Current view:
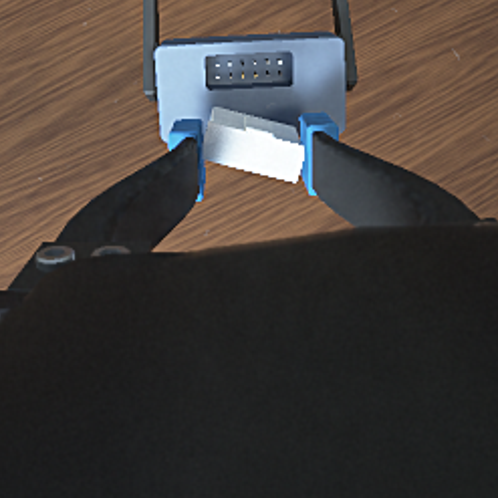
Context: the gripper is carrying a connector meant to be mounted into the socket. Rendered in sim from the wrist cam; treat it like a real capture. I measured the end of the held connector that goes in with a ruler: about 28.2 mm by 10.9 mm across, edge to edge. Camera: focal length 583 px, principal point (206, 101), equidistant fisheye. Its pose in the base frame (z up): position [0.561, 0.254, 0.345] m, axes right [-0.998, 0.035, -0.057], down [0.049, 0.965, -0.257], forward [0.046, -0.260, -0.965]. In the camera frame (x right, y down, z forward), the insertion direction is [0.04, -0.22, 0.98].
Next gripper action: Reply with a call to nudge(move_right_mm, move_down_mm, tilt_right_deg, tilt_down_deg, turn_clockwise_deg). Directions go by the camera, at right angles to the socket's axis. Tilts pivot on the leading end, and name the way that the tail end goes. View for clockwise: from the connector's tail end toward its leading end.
nudge(-0.6, -19.6, 0, 0, -18)

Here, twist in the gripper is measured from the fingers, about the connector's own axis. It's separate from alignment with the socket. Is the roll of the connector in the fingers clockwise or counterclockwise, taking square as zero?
Clockwise

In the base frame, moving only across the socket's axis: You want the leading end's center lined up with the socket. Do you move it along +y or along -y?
-y

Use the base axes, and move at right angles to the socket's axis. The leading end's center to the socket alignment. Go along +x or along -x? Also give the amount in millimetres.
-x, 0.5 mm

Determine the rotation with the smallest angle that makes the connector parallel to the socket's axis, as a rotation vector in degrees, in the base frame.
[0, 0, 0]

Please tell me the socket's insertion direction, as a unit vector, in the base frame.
[0.00, -0.46, -0.89]

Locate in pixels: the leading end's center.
(250, 132)

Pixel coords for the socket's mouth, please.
(249, 70)

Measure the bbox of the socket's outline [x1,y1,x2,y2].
[204, 51, 293, 90]

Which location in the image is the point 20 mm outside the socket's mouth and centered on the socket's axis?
(251, 81)

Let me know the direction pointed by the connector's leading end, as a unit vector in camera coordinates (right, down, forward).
[0.04, -0.21, 0.98]

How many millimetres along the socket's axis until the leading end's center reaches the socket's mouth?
Can't tell exactly from nearly end-on: roughly 0 to 10 mm. A side view would settle it.

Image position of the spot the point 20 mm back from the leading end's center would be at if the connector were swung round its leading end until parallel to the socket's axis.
(253, 150)

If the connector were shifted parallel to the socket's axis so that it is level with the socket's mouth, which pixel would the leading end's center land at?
(250, 128)

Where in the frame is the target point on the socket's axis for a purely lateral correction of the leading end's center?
(249, 73)

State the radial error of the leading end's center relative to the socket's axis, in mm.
19.6 mm
